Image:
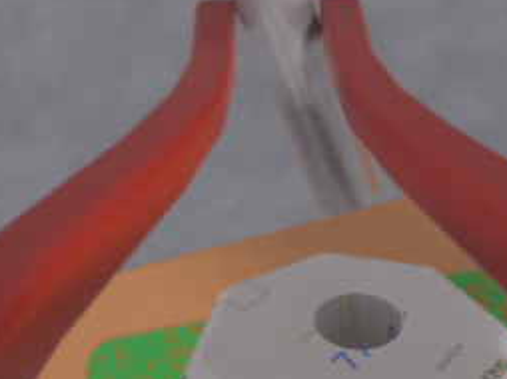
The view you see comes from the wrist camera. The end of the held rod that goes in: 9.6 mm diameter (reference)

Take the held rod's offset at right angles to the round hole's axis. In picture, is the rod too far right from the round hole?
No

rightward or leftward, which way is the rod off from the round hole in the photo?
leftward

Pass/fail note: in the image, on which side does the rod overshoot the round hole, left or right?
Left

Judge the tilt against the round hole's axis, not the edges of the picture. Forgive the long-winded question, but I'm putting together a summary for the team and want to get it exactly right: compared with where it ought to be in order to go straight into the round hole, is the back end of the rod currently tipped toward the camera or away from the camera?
Toward

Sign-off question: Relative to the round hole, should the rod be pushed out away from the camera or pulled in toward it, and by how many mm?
In toward the camera, 8.9 mm

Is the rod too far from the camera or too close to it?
Too far from the camera, by 8.9 mm.

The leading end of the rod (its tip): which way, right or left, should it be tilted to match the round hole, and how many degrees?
Left, 18°

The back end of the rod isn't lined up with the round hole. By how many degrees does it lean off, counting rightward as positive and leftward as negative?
-18°

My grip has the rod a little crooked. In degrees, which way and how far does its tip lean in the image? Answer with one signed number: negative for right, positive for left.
-18°
